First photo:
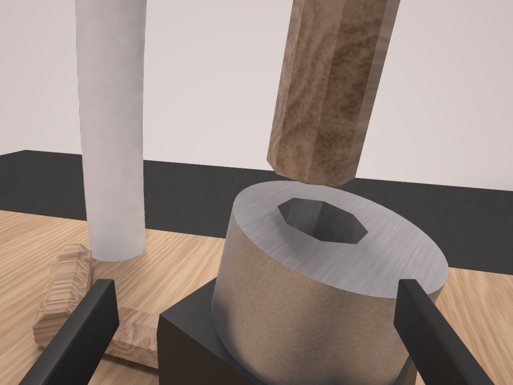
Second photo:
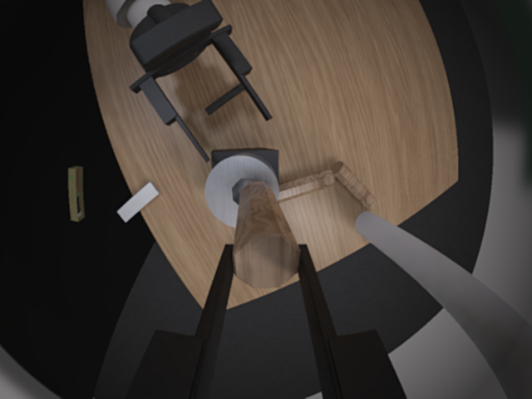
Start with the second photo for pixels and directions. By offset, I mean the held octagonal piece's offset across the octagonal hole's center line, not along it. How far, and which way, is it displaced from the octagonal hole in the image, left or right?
9.3 mm right

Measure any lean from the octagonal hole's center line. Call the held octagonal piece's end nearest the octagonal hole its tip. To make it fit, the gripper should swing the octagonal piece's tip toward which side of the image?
Right

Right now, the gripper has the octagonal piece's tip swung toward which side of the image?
Left

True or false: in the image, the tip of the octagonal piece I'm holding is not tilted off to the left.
False

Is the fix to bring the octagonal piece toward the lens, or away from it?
Away from the lens, 3.2 mm.

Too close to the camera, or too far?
Too close.

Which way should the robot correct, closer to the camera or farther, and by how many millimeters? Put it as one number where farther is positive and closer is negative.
+3.2 mm
